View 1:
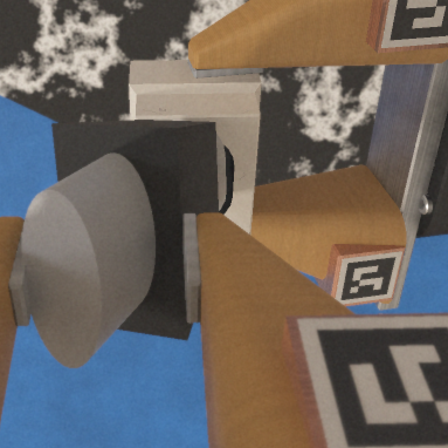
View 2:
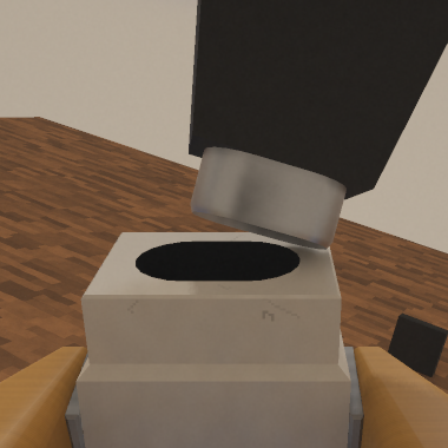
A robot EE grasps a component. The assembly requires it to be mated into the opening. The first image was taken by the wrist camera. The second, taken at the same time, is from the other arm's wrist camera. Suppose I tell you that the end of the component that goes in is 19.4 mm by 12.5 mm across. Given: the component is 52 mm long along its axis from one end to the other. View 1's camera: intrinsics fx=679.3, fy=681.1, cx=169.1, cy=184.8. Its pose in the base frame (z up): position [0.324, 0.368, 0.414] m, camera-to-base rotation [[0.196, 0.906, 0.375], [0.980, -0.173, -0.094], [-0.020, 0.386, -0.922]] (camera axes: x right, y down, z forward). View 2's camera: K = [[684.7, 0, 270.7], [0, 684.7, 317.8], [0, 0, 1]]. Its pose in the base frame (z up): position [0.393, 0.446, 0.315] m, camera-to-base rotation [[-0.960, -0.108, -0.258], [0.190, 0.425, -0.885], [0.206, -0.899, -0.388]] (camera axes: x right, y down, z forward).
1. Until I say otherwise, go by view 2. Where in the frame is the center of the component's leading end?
x=260, y=231
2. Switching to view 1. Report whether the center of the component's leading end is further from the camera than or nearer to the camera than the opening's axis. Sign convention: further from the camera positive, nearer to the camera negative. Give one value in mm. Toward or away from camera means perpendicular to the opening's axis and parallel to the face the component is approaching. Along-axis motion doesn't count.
-6
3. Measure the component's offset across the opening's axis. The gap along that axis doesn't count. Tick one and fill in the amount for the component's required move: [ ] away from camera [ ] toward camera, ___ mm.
Away from camera, 6 mm
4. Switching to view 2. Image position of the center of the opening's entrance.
x=218, y=259
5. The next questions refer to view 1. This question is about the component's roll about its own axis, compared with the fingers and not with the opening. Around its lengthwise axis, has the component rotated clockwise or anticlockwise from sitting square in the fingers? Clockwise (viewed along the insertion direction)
anticlockwise
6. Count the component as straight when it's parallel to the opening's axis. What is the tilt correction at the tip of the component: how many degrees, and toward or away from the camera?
18.2° toward the camera
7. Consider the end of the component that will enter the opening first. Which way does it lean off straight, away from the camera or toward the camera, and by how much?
Away from the camera, 18.2°
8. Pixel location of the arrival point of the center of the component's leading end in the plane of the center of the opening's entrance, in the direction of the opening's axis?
x=195, y=159
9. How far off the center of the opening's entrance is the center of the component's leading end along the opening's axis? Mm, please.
4 mm
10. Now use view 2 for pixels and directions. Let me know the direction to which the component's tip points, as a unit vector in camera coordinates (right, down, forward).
[-0.25, 0.97, 0.03]
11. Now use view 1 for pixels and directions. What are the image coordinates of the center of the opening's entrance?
x=196, y=182
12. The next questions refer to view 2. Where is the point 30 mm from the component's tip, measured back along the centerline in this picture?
x=318, y=8
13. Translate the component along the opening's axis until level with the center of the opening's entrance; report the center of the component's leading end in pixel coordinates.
x=260, y=258
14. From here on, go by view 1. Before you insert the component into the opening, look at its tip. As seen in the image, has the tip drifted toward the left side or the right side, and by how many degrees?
The right side, 21.3 degrees
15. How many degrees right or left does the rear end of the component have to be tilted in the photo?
21.3° right.
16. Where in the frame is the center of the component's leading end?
x=196, y=170
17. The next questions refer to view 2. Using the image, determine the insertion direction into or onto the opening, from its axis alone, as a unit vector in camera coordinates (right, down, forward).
[0.00, 0.90, 0.43]
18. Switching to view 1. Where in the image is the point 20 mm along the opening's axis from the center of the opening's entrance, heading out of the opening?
x=202, y=245
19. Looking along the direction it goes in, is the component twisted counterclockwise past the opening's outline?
Yes.
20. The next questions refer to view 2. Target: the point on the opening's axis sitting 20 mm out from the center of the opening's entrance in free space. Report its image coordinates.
x=212, y=105
